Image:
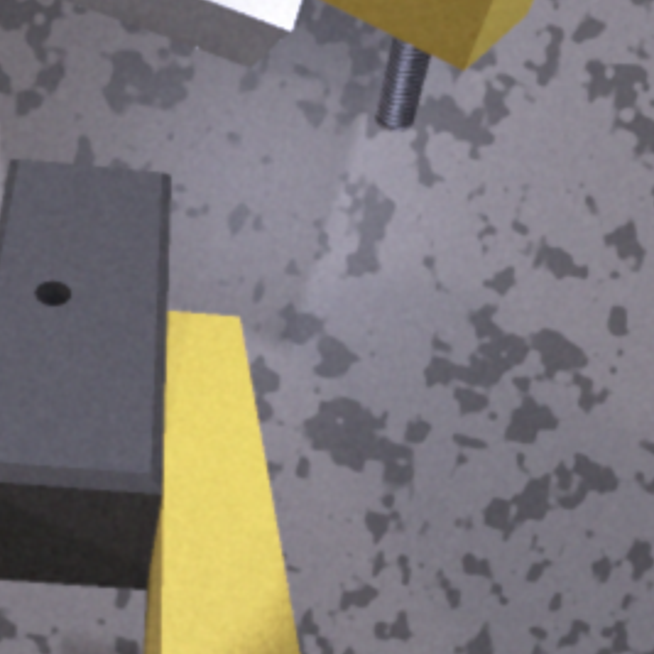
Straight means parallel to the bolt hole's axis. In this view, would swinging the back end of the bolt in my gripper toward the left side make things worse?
Yes
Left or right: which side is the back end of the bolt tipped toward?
Left
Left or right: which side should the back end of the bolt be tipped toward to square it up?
Right
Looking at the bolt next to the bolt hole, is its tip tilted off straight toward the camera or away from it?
Its tip is tilted off away from the camera.
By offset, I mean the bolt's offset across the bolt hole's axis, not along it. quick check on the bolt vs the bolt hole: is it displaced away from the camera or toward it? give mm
toward the camera, 1.0 mm
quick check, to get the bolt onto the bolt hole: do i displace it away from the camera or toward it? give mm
away from the camera, 1.0 mm
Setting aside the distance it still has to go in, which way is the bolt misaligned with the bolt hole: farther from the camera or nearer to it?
Nearer
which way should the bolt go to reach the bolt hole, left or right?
left
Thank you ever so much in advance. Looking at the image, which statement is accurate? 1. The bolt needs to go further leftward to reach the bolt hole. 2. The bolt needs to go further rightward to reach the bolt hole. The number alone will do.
1
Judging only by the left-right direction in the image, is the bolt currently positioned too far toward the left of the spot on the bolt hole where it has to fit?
No
